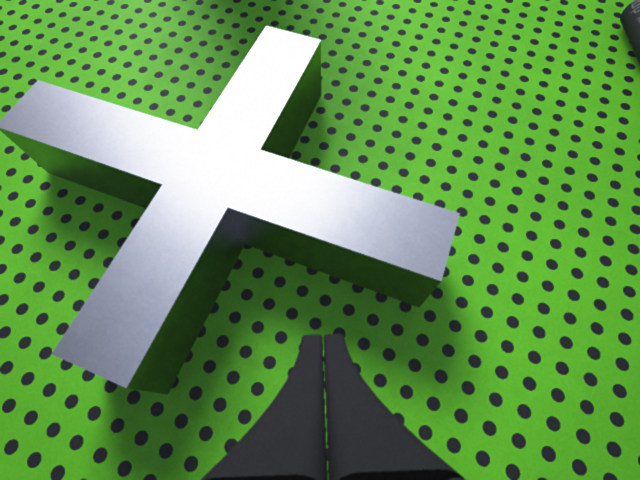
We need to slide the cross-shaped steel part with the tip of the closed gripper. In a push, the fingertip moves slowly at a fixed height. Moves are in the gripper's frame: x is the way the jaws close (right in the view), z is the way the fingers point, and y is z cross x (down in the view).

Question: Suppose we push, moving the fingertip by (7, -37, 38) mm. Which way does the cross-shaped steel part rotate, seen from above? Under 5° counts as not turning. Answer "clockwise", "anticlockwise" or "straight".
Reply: anticlockwise

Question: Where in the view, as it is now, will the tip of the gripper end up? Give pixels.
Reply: (339, 189)

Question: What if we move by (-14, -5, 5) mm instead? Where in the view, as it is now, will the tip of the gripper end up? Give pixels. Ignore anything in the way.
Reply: (271, 334)
